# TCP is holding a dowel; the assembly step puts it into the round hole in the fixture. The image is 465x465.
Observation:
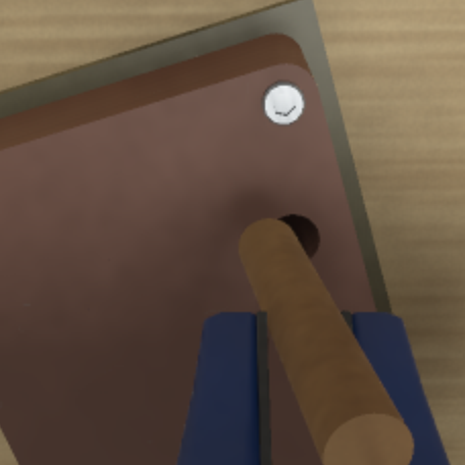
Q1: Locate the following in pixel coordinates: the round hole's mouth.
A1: (292, 240)

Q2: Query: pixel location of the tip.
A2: (267, 246)

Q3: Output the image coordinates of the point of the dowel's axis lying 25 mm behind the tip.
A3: (303, 321)

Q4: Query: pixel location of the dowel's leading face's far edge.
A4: (271, 273)

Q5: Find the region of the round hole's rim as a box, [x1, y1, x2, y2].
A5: [265, 214, 319, 265]

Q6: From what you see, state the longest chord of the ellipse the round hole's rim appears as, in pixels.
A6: 55

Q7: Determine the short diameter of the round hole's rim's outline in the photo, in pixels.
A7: 51

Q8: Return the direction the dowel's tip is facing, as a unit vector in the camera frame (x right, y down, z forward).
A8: [-0.15, -0.43, 0.89]

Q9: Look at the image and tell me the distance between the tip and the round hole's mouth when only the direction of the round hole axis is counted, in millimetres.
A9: 15.6

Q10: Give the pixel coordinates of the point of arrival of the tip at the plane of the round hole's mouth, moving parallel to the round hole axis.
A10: (263, 210)

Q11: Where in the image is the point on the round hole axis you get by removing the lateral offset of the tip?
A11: (299, 279)

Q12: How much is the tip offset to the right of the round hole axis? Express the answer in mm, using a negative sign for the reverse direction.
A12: -3.9

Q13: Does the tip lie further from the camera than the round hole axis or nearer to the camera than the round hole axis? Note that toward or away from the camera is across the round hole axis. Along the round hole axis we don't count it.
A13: Nearer

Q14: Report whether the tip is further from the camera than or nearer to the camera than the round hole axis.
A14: Nearer
